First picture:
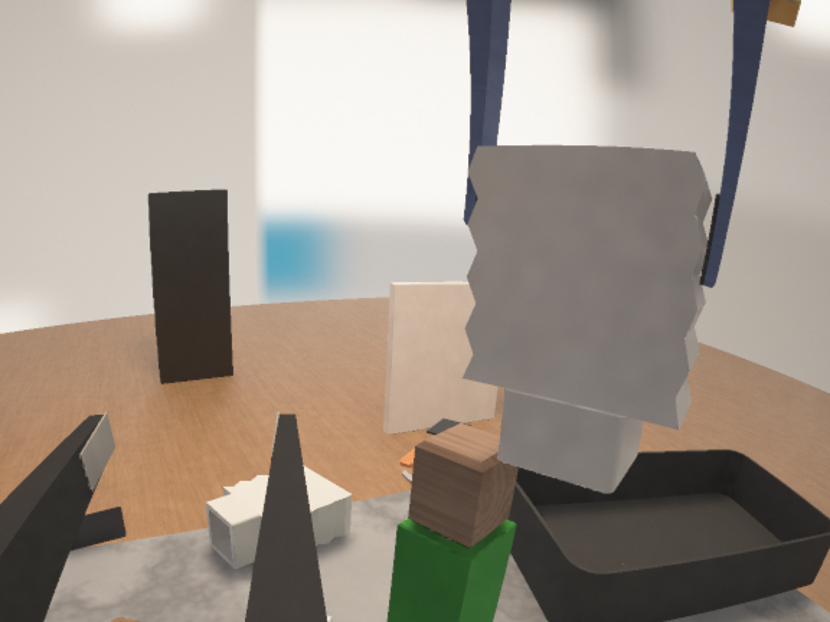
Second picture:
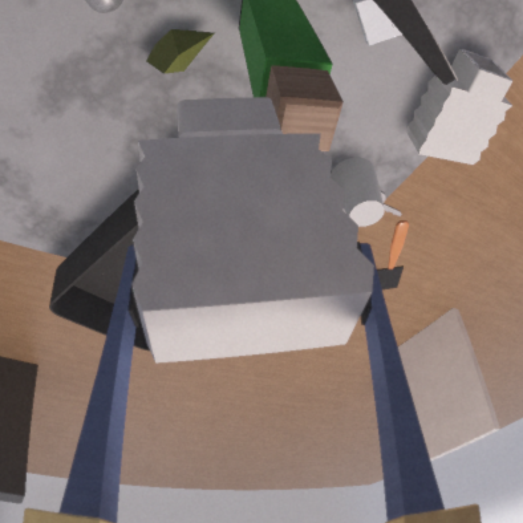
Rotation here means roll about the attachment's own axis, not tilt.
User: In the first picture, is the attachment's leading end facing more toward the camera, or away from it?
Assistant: away
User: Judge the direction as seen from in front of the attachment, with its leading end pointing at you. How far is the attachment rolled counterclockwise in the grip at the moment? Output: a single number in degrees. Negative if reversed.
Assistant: 4
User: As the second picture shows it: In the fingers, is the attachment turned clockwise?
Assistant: yes
